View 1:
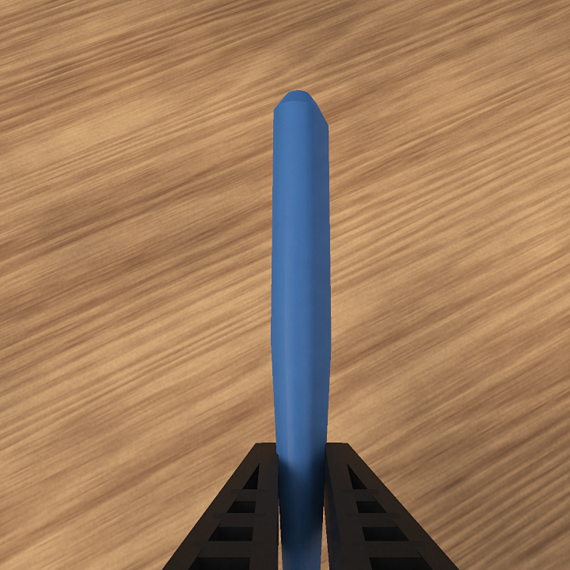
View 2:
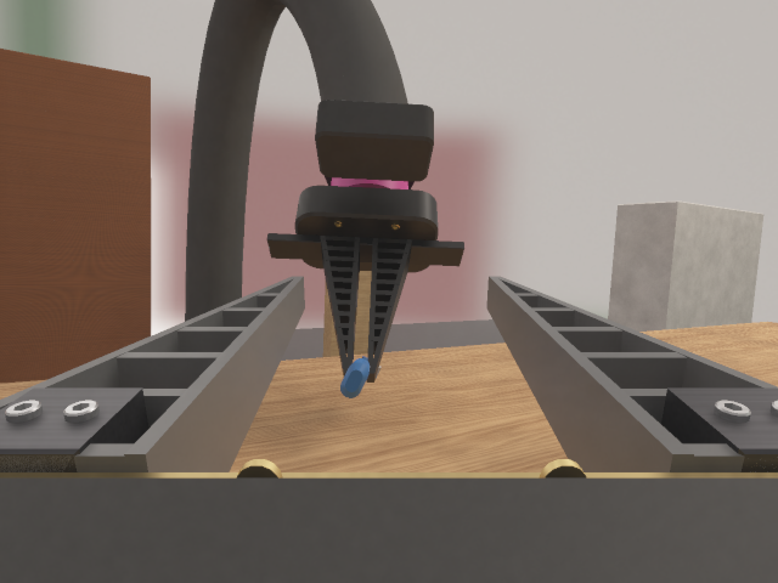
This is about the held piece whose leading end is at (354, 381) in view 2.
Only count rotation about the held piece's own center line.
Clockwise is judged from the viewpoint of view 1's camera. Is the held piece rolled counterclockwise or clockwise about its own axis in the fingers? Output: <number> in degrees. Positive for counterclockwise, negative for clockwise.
24
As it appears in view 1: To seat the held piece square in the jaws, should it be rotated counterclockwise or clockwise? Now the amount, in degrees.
24° clockwise
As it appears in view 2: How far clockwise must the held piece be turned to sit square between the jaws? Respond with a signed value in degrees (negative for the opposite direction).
-24
